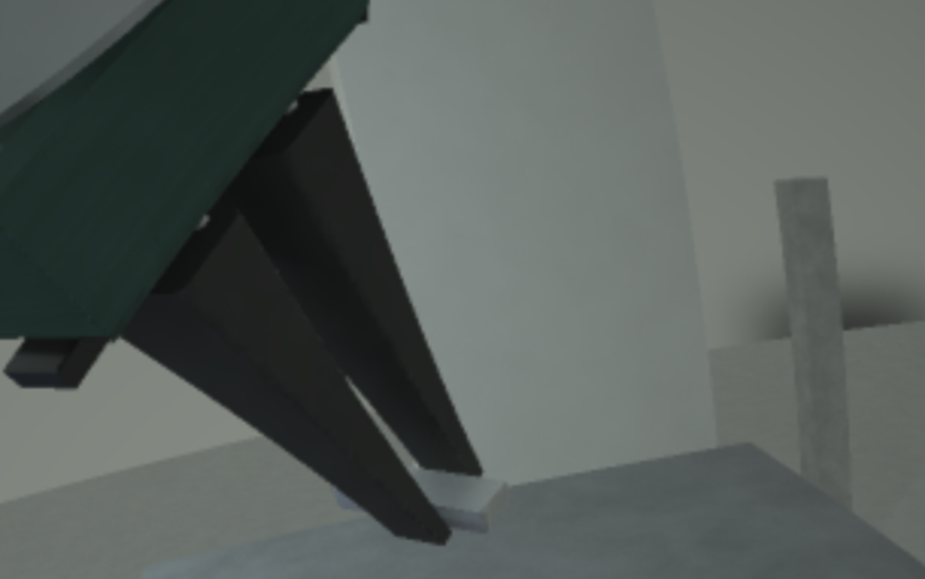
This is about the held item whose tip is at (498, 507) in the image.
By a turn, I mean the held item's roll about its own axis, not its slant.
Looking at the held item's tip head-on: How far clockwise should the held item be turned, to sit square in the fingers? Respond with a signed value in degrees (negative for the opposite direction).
-20
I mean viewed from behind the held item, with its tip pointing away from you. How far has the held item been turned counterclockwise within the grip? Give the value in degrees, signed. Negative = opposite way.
20
